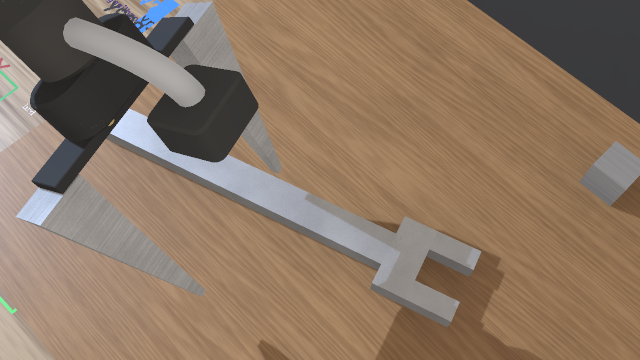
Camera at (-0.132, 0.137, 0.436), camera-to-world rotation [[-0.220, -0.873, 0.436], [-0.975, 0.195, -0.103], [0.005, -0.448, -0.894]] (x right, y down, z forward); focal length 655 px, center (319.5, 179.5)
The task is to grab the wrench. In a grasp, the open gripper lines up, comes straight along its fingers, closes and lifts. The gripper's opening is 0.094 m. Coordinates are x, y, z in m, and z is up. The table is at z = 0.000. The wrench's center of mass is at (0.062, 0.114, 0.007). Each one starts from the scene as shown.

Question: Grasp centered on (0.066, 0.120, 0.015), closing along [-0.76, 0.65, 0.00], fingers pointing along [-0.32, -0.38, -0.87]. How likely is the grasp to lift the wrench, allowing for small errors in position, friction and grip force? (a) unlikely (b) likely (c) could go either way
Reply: c

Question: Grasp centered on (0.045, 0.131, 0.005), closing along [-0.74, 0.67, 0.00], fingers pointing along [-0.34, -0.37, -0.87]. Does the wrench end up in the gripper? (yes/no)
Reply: yes

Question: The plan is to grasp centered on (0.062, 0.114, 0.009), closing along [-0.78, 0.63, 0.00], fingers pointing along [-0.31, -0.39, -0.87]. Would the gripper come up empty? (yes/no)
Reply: no

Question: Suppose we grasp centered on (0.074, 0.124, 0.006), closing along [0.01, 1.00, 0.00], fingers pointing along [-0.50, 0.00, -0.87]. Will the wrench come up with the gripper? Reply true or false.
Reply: false

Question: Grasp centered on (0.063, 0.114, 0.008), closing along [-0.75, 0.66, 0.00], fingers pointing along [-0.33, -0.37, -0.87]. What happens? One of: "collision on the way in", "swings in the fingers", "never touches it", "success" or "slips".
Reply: success

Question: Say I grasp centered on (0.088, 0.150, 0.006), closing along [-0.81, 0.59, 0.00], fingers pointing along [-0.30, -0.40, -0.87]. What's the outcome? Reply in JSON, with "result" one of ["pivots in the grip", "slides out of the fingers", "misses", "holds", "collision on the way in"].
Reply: {"result": "pivots in the grip"}

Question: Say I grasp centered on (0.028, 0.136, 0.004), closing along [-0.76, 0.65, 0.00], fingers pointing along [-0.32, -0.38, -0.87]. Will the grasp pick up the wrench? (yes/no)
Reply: no

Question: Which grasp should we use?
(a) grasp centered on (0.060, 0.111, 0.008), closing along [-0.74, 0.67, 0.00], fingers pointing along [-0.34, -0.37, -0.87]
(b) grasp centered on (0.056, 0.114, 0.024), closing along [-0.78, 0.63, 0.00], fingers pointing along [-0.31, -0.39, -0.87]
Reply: (a)

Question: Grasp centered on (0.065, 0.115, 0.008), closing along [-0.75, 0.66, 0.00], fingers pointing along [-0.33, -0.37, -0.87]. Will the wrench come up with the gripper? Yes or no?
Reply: Yes

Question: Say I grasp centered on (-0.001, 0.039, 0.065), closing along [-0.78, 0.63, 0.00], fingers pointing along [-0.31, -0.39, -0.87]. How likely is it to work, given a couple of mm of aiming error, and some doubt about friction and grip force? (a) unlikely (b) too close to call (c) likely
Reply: a

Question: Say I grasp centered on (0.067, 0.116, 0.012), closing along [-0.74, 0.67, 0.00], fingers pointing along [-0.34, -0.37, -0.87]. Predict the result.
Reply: It's held firmly, and lifts cleanly.
